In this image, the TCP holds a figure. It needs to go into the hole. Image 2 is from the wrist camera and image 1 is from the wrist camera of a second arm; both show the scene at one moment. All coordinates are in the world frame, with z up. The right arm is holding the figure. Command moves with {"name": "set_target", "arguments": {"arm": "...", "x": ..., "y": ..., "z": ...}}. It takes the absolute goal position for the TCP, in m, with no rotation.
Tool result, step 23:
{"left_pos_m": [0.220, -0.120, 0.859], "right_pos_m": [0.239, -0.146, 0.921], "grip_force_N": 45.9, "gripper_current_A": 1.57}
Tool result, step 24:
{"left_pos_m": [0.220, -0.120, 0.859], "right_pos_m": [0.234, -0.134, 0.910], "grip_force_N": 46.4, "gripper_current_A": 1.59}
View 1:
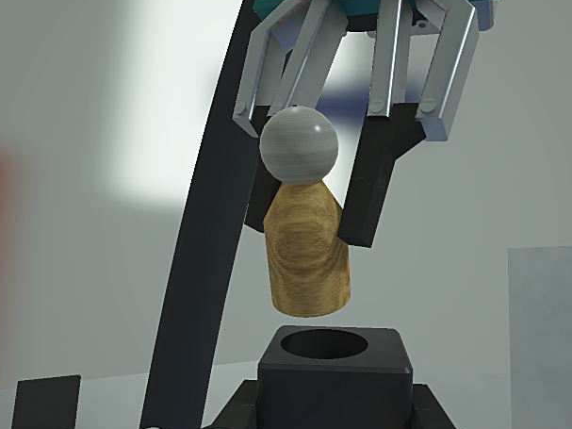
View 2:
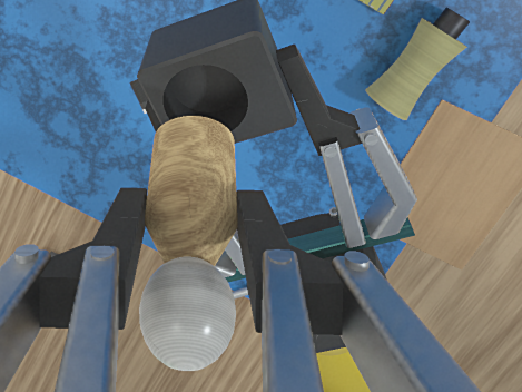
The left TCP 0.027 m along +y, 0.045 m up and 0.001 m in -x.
{"name": "set_target", "arguments": {"arm": "left", "x": 0.219, "y": -0.093, "z": 0.904}}
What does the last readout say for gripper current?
1.59 A
